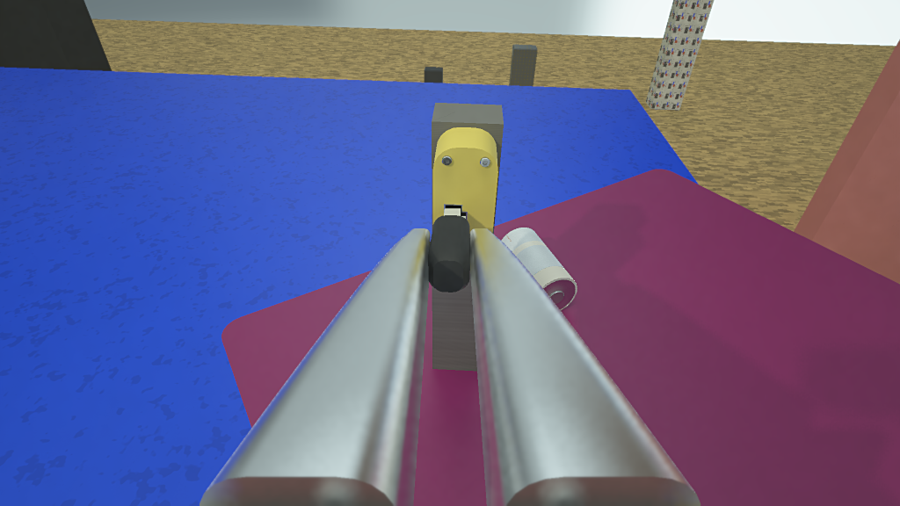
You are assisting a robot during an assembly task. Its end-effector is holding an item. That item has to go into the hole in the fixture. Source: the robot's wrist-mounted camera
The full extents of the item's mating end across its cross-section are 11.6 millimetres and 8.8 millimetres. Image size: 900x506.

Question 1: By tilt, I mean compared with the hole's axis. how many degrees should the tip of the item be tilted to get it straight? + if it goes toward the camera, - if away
+13°
